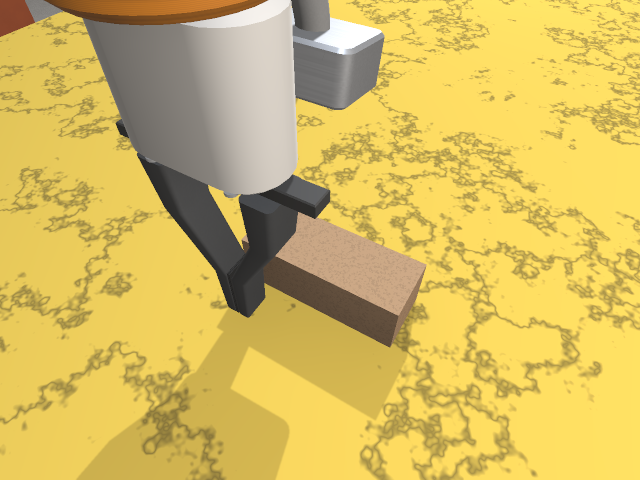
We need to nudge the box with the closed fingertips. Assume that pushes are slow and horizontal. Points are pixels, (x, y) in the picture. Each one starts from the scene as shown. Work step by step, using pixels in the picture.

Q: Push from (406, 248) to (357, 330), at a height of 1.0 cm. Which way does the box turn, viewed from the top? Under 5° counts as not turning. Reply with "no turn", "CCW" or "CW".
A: Center of mass: (331, 270)
Looking along the push, its line passes 2.7 cm left of the center of mass.
Pushing on the left turns it clockwise.
Answer: CW

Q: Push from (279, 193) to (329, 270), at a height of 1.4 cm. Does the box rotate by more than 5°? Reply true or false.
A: Center of mass: (331, 270)
The line of the push goes through the center of mass.
The fingertip meets that side 57° from head-on, so it slides along it, and the force ends up right of the center of mass.
That turns it counterclockwise.
Answer: true
